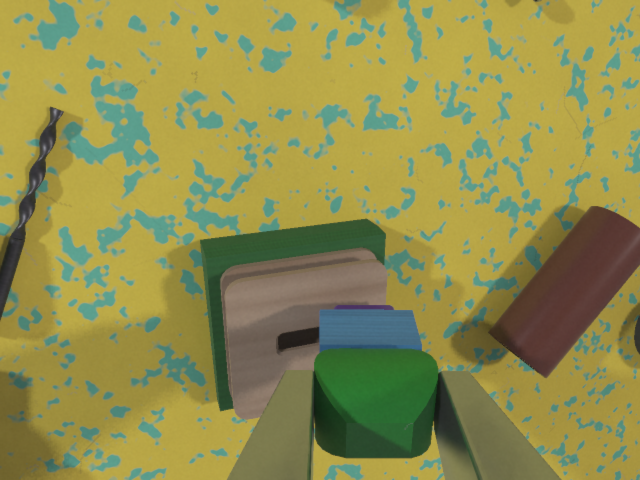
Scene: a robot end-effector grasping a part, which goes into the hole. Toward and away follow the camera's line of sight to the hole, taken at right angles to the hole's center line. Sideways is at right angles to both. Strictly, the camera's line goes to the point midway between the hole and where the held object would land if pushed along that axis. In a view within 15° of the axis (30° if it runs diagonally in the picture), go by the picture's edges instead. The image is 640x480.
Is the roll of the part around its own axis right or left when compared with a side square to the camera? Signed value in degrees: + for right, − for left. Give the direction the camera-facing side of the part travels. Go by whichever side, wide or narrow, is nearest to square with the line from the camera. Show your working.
Across its tip, its midline runs from (335, 312) to (392, 313)
Square to the camera, that would run from (335, 316) to (392, 309)
So it's rolled about 8° right
So: 8

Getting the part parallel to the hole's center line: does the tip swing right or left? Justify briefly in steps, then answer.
Tip at (363, 313)
30 mm back along its center line: (373, 397)
If it were straight, that would be at (420, 393)
The difference has a component of 41.8 px left
At about 5.13 px/mm, that's 41.8 / 5.13 = 8.1 mm
Its tail end leans asin(8.1 / 30) = 16° that way, so its tip points right
So: Left

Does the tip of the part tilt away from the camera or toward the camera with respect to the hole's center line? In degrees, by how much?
Away, 9°

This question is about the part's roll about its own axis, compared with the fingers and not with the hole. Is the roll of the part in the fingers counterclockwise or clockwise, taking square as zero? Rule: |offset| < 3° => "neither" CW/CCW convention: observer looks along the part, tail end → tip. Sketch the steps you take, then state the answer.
Across its tip, its midline runs from (335, 312) to (392, 313)
Square in the fingers, that would run from (335, 312) to (392, 313)
So it's rolled about 0°
So: neither

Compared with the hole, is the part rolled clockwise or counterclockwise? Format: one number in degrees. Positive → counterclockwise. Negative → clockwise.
0

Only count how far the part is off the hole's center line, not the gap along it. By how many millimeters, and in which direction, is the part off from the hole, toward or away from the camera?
1.0 mm toward the camera
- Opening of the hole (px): (308, 339)
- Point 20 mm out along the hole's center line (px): (335, 392)
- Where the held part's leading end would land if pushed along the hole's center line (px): (358, 305)
